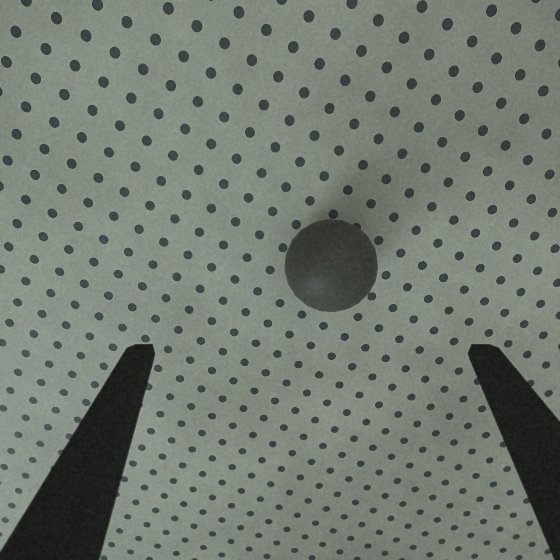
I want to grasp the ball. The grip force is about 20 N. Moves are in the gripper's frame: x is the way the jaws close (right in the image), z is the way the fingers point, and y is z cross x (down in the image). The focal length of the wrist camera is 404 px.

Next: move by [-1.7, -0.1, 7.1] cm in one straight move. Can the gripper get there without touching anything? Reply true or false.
false

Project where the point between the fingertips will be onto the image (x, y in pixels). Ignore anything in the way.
[262, 224]
